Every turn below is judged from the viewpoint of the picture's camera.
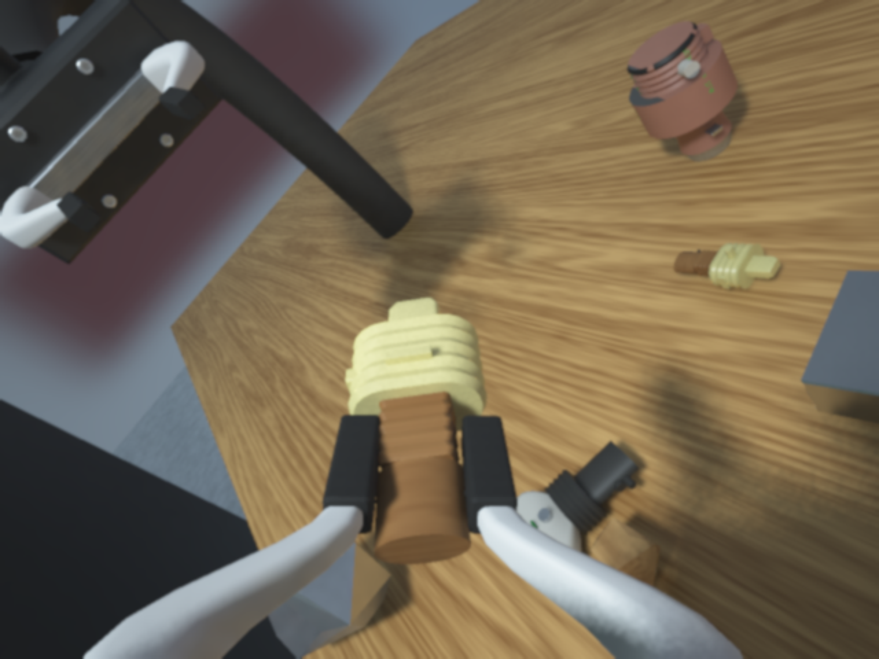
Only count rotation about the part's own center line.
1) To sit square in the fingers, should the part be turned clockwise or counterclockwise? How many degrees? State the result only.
10° clockwise
